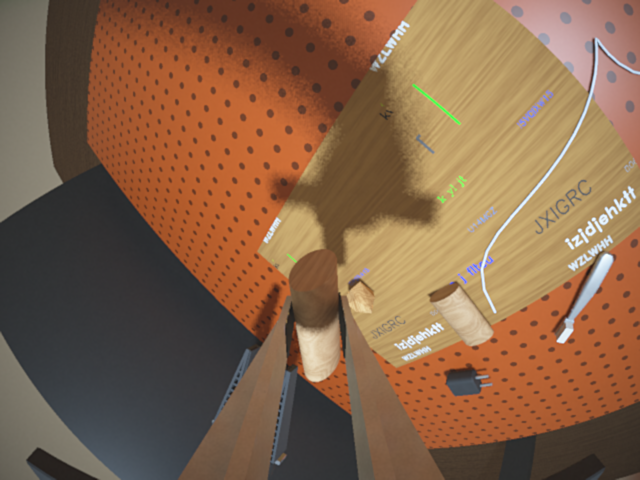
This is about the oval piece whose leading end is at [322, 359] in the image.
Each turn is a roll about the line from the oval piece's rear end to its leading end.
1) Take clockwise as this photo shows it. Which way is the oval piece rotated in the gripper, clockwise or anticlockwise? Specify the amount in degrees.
clockwise, 21 deg
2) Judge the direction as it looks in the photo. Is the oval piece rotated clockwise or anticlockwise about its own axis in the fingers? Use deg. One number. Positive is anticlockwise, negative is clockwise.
-21
